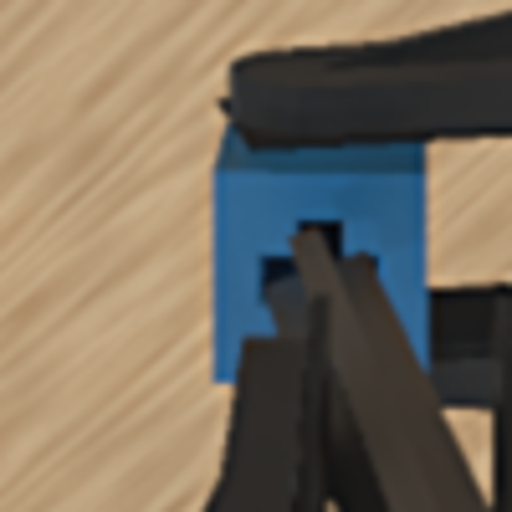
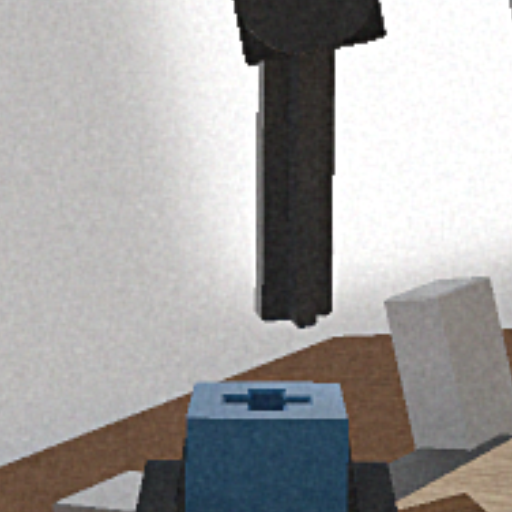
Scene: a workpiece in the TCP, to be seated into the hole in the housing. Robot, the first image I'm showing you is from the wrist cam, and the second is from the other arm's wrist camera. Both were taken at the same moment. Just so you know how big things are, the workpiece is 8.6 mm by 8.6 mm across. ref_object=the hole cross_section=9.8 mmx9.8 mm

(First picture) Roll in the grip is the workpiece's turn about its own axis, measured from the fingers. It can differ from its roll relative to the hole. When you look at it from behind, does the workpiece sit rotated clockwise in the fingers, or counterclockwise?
counterclockwise
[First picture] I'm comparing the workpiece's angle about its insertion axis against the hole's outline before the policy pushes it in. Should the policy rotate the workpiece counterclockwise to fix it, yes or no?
No.
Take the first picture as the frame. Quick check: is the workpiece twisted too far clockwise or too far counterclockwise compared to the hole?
counterclockwise
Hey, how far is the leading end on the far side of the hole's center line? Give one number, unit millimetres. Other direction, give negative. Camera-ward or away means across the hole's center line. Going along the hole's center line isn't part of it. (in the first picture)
-3.1
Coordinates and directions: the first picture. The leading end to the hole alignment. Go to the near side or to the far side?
far side
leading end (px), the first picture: [318, 280]
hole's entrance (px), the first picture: [319, 280]
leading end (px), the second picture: [293, 317]
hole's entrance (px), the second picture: [267, 399]
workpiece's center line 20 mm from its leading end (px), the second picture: [295, 147]
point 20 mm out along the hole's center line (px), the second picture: [267, 226]
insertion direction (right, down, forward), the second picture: [0.00, 1.00, -0.01]
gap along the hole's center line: 9.6 mm
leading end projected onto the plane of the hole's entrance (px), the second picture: [293, 400]
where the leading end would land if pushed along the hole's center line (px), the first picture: [323, 243]
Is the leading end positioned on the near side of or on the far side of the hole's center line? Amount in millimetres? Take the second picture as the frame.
0.3 mm to the near side
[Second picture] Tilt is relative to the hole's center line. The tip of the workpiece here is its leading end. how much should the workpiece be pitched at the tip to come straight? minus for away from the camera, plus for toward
+9°
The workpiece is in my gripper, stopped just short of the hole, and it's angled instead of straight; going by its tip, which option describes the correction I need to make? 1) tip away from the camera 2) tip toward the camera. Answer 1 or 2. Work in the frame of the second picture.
2
